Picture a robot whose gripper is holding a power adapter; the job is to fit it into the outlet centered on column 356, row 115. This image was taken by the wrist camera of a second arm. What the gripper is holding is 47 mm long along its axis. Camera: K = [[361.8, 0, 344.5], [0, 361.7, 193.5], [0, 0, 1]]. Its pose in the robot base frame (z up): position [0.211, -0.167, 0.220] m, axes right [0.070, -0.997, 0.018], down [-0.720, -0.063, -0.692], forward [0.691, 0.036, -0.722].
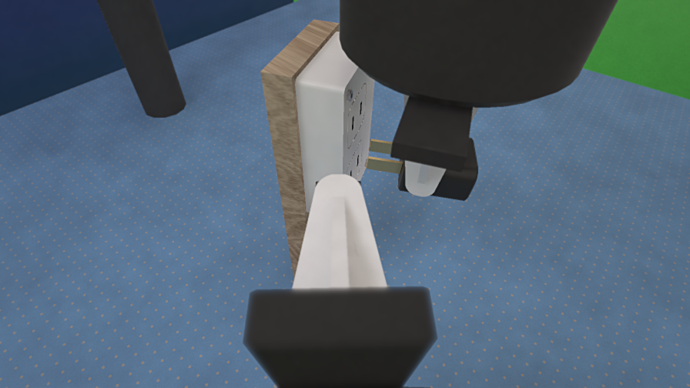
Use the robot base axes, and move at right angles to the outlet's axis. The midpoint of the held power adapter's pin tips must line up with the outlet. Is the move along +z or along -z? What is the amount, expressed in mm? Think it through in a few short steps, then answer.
Move down in the image ≈ -15.8 mm, along [-0.59, 0.15, -0.79]
Move farther from the camera ≈ 1.4 mm, along [0.77, -0.20, -0.61]
z: -15.8 × -0.79 + 1.4 × -0.61 = 11.6 mm
So: 11.6 mm +z

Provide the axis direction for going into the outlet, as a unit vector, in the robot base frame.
[0.25, 0.97, 0.00]

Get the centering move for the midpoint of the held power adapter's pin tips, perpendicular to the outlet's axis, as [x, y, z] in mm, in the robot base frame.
[10.5, -2.7, 11.6]

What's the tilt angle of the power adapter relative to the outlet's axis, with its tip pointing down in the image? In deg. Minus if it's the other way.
3

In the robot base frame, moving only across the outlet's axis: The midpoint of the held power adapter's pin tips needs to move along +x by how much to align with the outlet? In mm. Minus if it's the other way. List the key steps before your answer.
Move down in the image ≈ -15.8 mm, along [-0.59, 0.15, -0.79]
Move farther from the camera ≈ 1.4 mm, along [0.77, -0.20, -0.61]
x: -15.8 × -0.59 + 1.4 × 0.77 = 10.4 mm
So: 10.4

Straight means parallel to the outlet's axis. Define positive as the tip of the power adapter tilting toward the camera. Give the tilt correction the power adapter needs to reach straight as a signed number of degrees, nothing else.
-11

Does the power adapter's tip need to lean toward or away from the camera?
It needs to lean away from the camera.

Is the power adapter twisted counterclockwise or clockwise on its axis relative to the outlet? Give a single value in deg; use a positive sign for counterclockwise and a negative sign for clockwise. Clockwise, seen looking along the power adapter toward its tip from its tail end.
0
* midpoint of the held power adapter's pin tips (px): (368, 153)
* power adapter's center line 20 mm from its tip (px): (411, 160)
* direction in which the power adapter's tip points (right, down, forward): [-0.99, -0.16, 0.03]
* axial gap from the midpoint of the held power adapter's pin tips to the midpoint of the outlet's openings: 9.2 mm
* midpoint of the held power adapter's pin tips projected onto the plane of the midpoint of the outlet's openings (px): (349, 149)
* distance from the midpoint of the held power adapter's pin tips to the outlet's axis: 15.9 mm
